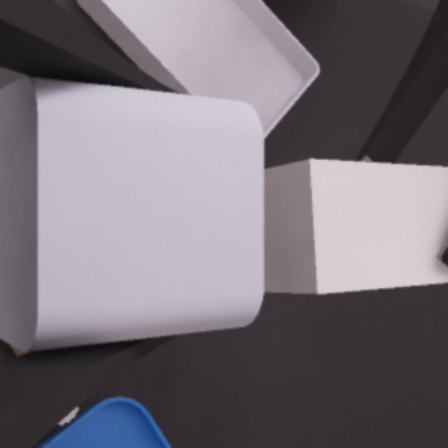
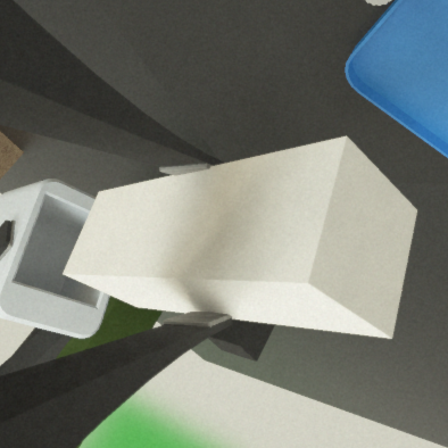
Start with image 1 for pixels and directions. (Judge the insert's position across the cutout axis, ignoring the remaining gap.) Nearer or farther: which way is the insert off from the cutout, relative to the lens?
Farther
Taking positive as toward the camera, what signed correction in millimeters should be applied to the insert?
+1.8 mm
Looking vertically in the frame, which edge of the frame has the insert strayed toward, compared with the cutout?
The bottom edge
